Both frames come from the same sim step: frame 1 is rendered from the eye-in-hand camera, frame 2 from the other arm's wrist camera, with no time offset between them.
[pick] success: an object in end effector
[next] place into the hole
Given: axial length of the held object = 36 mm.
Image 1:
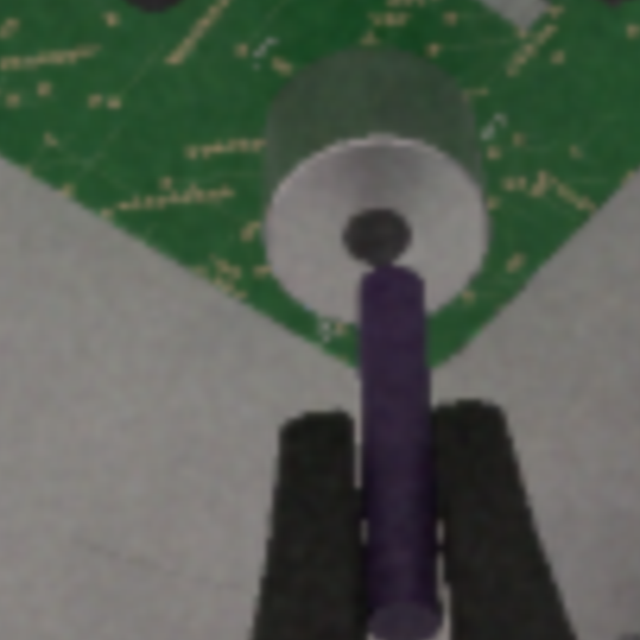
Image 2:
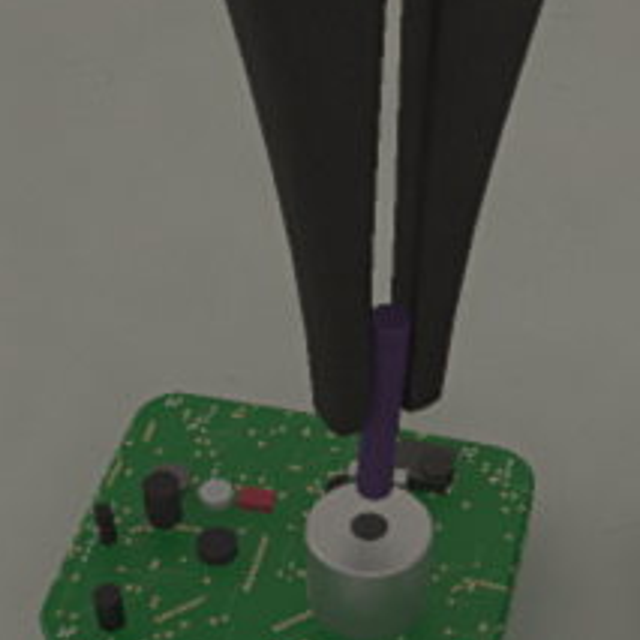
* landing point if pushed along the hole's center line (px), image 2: (373, 523)
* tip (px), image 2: (374, 487)
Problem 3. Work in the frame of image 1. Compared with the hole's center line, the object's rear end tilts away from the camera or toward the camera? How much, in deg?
7° away
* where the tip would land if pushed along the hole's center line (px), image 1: (386, 234)
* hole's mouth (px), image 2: (369, 526)
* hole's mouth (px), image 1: (377, 236)
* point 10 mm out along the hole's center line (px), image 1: (382, 305)
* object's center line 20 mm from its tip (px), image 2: (382, 397)
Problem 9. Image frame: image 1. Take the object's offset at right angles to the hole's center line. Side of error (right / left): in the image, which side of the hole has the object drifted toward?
Right
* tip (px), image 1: (391, 287)
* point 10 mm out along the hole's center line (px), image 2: (370, 479)
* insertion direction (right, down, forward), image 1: [-0.01, -0.60, 0.80]
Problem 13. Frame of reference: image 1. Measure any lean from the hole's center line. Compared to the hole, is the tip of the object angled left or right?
Right.
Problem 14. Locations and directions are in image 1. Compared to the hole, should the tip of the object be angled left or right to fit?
Left.
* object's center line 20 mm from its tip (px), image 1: (398, 465)
